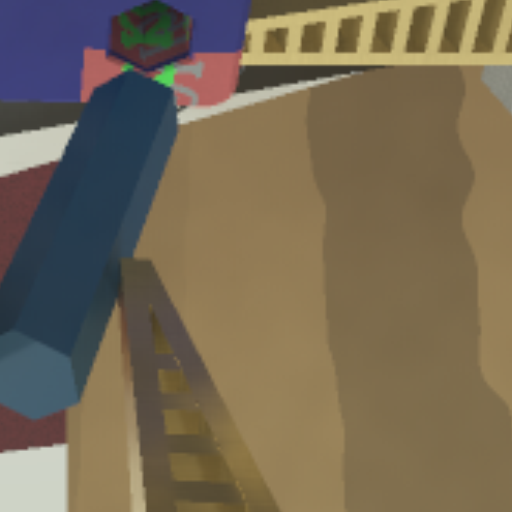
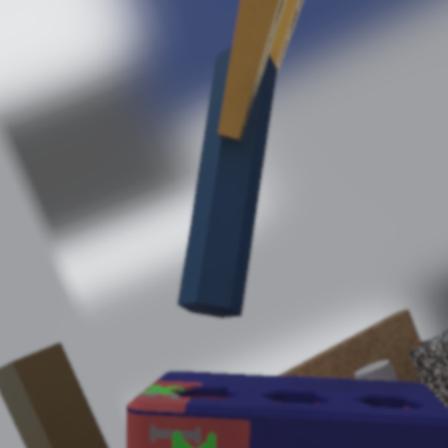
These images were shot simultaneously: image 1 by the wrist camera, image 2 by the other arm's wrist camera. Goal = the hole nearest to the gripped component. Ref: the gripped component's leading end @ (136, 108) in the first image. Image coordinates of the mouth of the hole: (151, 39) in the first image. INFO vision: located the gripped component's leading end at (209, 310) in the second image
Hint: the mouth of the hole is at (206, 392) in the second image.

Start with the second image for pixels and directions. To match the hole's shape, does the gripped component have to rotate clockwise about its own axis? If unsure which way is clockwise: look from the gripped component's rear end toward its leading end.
yes

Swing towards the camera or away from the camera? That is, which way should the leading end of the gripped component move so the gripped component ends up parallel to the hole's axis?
away

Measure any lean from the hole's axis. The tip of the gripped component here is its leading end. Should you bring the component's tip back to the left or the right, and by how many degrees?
The right, 7°

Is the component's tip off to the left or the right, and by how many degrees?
The left, 7°

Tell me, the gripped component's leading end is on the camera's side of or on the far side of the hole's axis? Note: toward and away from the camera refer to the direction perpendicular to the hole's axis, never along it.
far side
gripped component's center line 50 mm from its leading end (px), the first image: (34, 351)
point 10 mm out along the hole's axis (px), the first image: (155, 81)
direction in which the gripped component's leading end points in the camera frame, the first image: [0.31, -0.54, 0.78]
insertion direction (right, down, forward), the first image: [0.03, -0.64, 0.77]
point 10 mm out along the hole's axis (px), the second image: (208, 342)
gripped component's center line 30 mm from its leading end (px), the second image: (231, 169)
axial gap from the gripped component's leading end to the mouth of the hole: 16.0 mm
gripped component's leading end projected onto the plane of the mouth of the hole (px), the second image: (207, 389)
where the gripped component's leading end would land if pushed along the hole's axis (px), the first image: (130, 40)

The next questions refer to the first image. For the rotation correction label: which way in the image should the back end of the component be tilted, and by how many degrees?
Right, 16°

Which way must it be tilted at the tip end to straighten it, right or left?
left
